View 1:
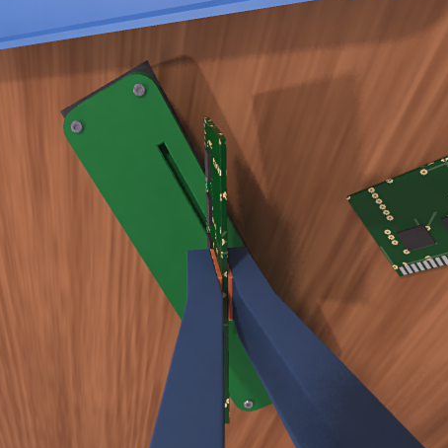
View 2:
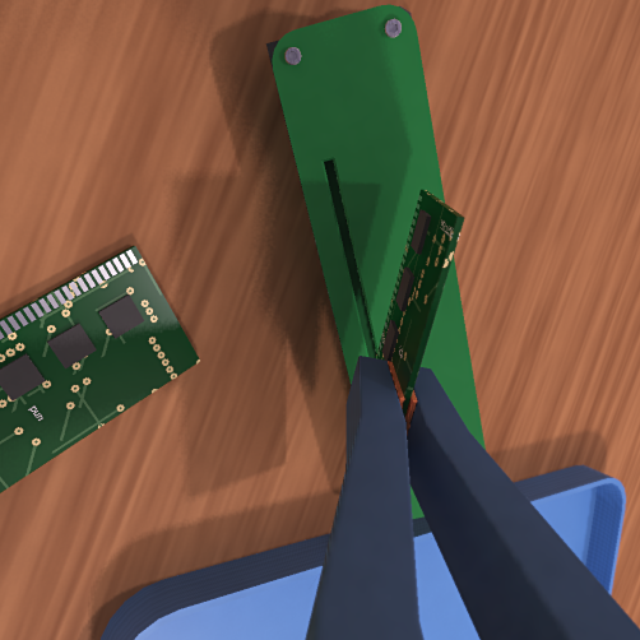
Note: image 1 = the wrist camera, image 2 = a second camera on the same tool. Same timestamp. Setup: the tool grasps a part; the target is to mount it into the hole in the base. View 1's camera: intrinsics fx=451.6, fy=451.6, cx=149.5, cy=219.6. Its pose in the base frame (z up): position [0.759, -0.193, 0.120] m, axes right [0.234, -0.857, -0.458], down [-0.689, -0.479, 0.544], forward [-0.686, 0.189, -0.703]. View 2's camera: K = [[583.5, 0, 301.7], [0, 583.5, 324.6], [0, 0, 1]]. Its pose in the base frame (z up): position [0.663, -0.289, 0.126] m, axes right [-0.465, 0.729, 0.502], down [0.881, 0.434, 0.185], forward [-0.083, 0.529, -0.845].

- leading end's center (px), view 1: [209, 245]
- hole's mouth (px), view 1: [219, 249]
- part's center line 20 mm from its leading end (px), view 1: [217, 271]
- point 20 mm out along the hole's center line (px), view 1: [228, 274]
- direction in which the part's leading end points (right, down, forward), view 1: [0.01, -0.36, 0.93]
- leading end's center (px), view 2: [379, 353]
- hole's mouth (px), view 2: [365, 322]
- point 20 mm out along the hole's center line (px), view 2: [372, 350]
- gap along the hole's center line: 7.7 mm
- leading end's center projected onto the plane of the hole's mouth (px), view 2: [376, 342]
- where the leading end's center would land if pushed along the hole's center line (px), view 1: [207, 237]

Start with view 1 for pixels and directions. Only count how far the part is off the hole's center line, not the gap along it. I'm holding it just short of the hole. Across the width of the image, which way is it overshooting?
To the left.

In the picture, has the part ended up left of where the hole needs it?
Yes

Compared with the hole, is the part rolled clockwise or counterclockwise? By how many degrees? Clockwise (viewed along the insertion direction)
25 deg clockwise

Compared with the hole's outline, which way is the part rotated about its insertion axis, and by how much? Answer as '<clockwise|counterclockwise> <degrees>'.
clockwise 25

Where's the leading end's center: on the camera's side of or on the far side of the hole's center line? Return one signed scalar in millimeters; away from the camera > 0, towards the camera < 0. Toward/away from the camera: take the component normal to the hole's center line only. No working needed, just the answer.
-6.5

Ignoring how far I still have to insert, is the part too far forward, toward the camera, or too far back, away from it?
It's too far forward.

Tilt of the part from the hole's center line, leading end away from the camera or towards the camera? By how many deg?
0 deg
